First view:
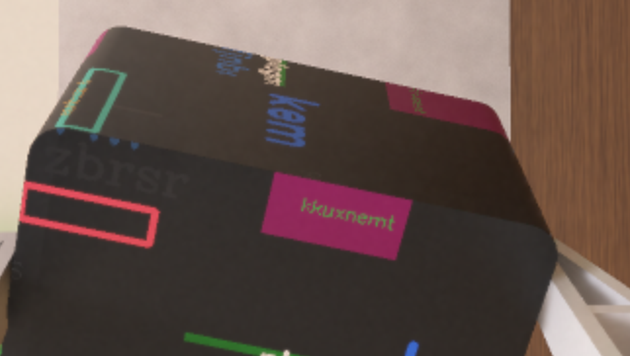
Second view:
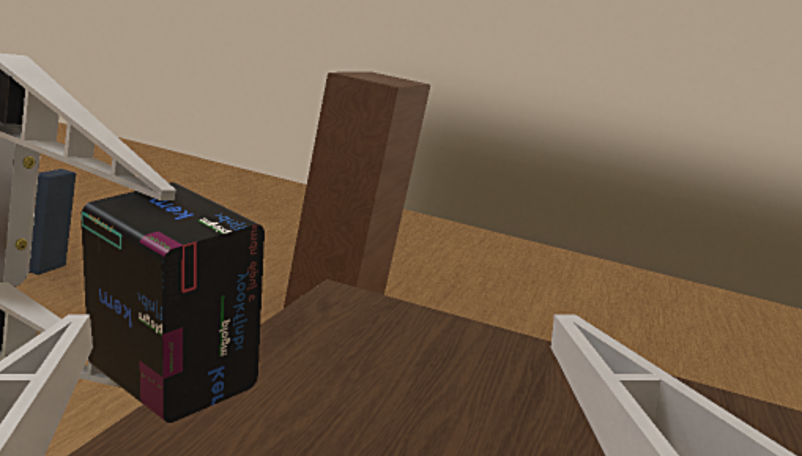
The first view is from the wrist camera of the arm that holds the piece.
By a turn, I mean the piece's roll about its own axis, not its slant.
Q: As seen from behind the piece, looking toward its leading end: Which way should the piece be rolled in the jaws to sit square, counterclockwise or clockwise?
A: Counterclockwise
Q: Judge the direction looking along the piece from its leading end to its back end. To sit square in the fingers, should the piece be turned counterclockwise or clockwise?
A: Clockwise
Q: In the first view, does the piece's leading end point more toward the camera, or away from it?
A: Away
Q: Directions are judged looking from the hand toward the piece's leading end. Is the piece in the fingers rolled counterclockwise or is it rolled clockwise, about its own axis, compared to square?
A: Clockwise
